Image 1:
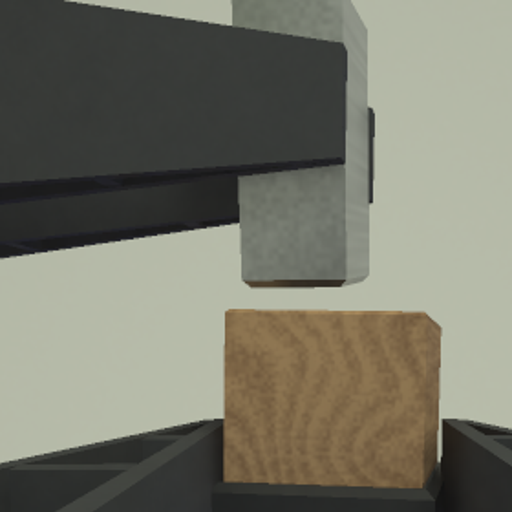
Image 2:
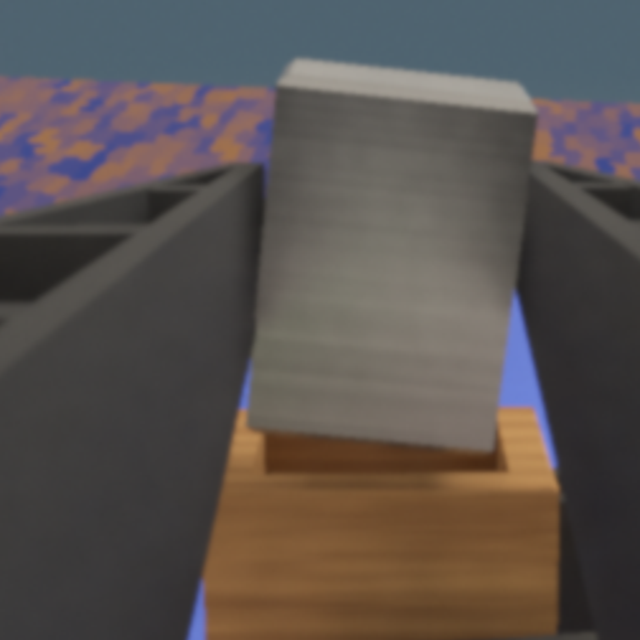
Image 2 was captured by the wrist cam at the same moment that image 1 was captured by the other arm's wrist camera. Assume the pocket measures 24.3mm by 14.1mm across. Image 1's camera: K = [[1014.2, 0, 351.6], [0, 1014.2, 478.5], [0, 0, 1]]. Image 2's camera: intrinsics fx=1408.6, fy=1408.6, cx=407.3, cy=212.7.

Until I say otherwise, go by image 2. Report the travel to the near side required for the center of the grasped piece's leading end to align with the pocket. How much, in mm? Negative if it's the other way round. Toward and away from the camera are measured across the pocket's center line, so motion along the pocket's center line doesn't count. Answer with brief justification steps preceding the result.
Image 2: leading end at (369, 422), pocket at (380, 445)
Image 1: leading end at (310, 284), pocket at (345, 317)
Let g be the gap along the axis, d the offset away from image 2's camera, and s the offset to the right in image 2
s ≈ -1.0 mm
In image 2 it looks 2.1 mm out along the axis: 0.93 g + 0.37 d = 2.1
In image 1 it looks -4.5 mm across the axis (right is positive): 0.99 d - 0.13 s = -4.5
Solving: g = 4.1 mm, d = -4.7 mm
Answer: -4.7
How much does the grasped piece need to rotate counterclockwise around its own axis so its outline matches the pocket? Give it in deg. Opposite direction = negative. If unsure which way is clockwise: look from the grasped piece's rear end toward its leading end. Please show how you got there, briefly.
Across its leading end, its midline runs from (260, 411) to (477, 433)
Matched to the pocket, that would run from (260, 411) to (477, 433)
So it's rolled about 0°
Answer: 0
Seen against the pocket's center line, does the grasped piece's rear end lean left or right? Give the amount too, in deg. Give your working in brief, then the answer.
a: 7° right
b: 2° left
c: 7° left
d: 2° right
Leading end at (369, 422)
30 mm back along its center line: (404, 112)
If it were straight, that would be at (366, 109)
The difference has a component of 38.0 px right
At about 11.06 px/mm, that's 38.0 / 11.06 = 3.4 mm
Its rear end leans asin(3.4 / 30) = 7° that way, so its leading end points left
Answer: a
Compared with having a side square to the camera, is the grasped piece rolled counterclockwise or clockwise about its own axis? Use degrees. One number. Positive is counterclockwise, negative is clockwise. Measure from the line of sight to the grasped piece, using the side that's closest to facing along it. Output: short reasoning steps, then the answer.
Across its leading end, its midline runs from (260, 411) to (477, 433)
Square to the camera, that would run from (260, 410) to (478, 434)
So it's rolled about 2° counterclockwise
Answer: 2
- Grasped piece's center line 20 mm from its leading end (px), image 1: (307, 118)
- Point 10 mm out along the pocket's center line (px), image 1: (347, 236)
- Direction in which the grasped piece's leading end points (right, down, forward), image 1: [0.01, 0.98, 0.22]
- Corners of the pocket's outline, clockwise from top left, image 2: (263, 421), (497, 418), (509, 472), (250, 474)
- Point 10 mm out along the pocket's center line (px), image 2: (379, 348)
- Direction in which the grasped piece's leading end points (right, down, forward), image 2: [-0.11, 0.97, 0.23]
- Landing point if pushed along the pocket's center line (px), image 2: (369, 463)
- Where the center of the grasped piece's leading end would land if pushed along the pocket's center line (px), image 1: (310, 317)
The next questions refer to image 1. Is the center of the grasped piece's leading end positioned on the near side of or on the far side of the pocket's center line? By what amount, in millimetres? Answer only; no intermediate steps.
1.7 mm to the far side
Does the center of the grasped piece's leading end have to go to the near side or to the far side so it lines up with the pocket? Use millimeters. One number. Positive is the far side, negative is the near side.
-1.7
